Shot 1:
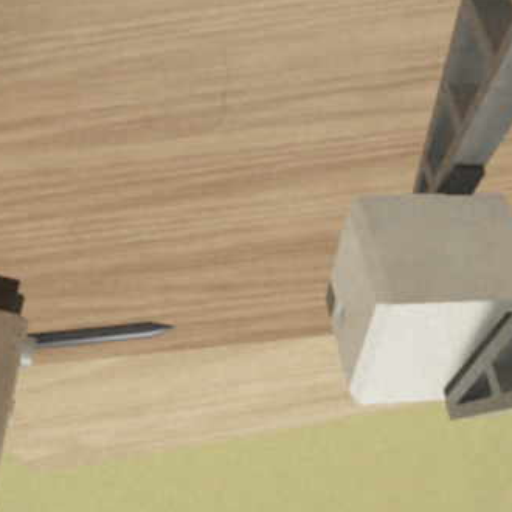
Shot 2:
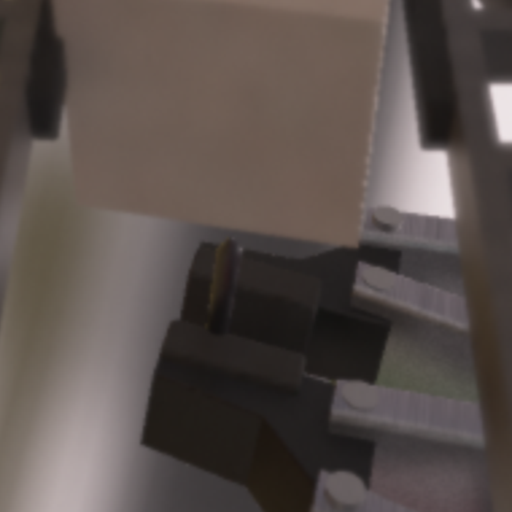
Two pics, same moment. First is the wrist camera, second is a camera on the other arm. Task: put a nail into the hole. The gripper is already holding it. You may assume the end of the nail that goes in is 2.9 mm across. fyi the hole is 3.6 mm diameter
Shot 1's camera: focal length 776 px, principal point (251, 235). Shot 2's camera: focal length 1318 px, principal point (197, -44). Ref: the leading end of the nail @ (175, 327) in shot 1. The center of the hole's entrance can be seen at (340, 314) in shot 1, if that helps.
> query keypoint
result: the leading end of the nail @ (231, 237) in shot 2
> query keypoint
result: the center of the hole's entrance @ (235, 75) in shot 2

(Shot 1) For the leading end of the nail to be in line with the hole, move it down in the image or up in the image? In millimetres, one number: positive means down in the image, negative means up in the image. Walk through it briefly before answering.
Leading end at (175, 327), hole at (340, 314)
Gap along the axis ≈ 29.0 mm
Pushed straight in, it lands at (337, 320)
Its miss has a component of 5.1 px down in the image
Scale that way ≈ 5.64 px/mm
Offset = 5.1 / 5.64 = 0.9 mm
Answer: -0.9
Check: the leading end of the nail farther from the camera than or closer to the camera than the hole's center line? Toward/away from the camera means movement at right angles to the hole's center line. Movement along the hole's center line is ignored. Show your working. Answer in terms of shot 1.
Shot 1: leading end at (175, 327), hole at (340, 314)
Shot 2: leading end at (231, 237), hole at (235, 75)
Let g be the gap along the axis, d the offset away from shot 1's camera, and s the offset downward in shot 1
s ≈ 0.9 mm
In shot 1 it looks 28.6 mm out along the axis: 0.96 g + 0.27 d = 28.6
In shot 2 it looks 18.1 mm out along the axis: 0.68 g - 0.64 d - 0.35 s = 18.1
Solving: g = 29.2 mm, d = 2.2 mm
Answer: Farther
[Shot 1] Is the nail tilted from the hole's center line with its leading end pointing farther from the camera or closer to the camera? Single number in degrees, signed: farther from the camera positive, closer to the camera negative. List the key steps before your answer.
If it were straight, the nail would be seen about 87° from end-on
It's seen about 100° from end-on
Its rear end leans 100 - 87 = 13° farther from the camera, so its leading end points closer to the camera
Answer: -13
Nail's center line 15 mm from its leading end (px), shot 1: (90, 335)
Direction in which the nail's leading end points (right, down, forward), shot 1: [0.99, -0.11, -0.06]
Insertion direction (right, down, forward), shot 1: [0.99, -0.02, 0.16]
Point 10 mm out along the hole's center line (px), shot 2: (234, 143)
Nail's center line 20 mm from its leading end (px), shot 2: (221, 301)
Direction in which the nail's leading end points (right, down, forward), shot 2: [0.04, -0.57, -0.82]
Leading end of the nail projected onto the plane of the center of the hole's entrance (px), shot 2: (232, 57)
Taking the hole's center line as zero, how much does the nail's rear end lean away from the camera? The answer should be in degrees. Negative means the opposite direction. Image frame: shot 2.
13
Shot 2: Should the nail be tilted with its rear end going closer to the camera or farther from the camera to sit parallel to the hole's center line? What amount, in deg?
13° closer
